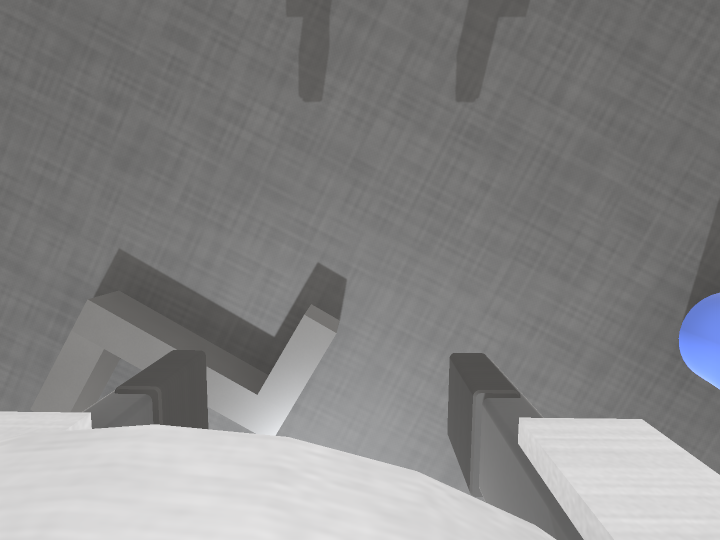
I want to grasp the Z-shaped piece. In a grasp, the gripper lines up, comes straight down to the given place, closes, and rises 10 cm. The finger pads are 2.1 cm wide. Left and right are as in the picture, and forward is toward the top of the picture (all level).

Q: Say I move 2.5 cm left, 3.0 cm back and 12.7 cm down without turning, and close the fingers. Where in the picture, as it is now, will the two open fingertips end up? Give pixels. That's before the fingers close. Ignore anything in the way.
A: (247, 354) and (361, 355)

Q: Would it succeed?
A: No.
